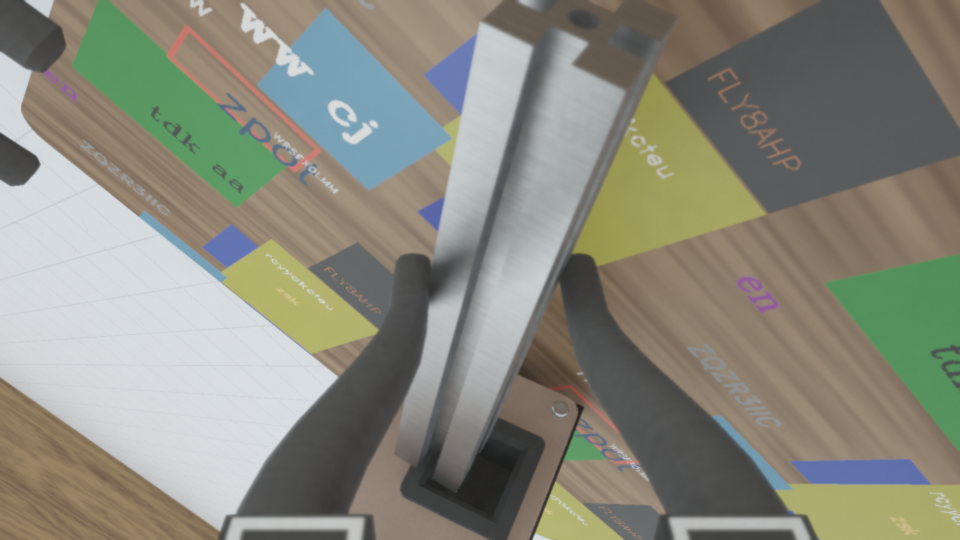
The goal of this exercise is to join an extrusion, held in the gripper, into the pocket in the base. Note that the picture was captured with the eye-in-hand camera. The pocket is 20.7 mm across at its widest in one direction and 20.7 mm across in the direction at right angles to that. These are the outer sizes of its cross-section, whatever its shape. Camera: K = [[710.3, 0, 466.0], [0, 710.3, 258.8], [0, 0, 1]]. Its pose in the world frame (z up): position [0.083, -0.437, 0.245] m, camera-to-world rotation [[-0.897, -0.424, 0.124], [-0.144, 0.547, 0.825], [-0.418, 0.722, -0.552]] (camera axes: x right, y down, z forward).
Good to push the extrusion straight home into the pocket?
No. Tilt the extrusion's back end 5° left and 3° toward the camera, pivoting on its leading end. Turn it 5° counterclockwise, as seen from its back end. Shift the extrusion 10 mm right and 3 mm toward the camera. Then guide it straight in.
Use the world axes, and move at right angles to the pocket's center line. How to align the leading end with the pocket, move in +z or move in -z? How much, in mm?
0 mm
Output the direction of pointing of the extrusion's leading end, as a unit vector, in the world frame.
[-0.02, 1.00, 0.07]
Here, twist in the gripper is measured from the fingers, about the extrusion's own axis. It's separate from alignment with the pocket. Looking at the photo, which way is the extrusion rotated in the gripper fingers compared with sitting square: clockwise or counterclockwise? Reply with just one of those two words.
clockwise
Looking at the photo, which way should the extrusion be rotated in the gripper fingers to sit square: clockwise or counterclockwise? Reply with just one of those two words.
counterclockwise
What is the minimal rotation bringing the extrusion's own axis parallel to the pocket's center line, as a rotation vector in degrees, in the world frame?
[-4, 0, 4]
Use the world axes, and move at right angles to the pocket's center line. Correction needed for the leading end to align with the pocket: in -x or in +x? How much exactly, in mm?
-x, 10 mm
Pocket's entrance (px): [474, 464]
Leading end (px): [442, 444]
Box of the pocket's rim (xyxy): [425, 418, 521, 514]
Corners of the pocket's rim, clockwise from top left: [457, 418], [521, 448], [493, 514], [425, 481]
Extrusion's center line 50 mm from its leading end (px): [471, 357]
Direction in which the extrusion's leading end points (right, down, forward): [-0.16, 0.60, 0.78]
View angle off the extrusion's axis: 24°
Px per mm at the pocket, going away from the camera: 3.4
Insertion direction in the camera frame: [-0.07, 0.58, 0.81]
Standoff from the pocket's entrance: 4 mm
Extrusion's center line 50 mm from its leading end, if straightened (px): [451, 362]
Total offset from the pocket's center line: 10 mm
